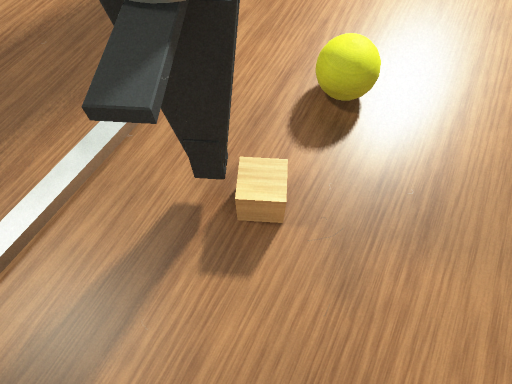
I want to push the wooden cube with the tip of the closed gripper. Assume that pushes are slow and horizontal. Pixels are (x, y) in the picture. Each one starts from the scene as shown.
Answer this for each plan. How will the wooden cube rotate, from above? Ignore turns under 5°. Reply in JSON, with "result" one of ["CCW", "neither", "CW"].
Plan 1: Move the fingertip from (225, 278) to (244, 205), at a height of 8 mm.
{"result": "CW"}
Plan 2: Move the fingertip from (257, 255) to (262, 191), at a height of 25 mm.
{"result": "neither"}
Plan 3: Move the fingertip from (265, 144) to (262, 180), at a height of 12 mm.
{"result": "neither"}
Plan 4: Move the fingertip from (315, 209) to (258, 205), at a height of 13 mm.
{"result": "CW"}
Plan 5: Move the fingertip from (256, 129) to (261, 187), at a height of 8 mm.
{"result": "neither"}
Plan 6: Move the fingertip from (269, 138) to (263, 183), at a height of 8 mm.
{"result": "neither"}
